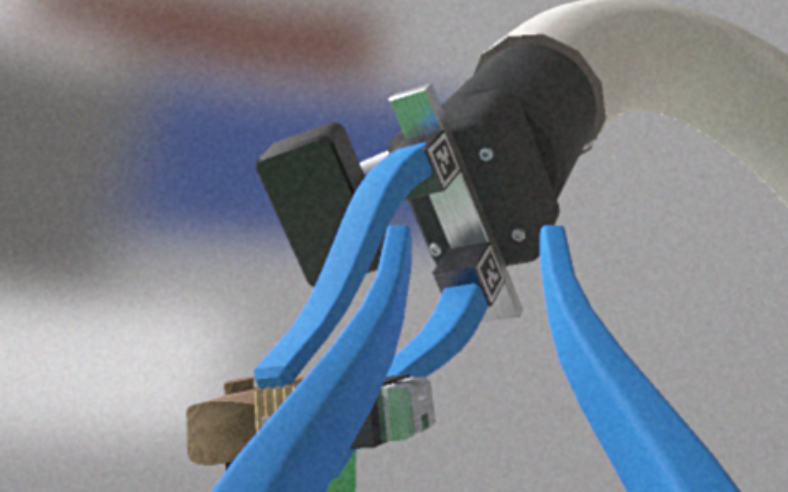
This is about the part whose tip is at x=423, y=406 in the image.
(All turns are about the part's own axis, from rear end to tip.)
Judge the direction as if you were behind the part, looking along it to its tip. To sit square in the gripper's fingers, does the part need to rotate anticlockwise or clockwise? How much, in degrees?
29.0 deg clockwise

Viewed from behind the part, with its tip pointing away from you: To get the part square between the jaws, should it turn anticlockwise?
no

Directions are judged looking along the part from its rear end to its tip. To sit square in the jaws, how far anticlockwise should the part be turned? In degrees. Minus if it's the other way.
-29.0
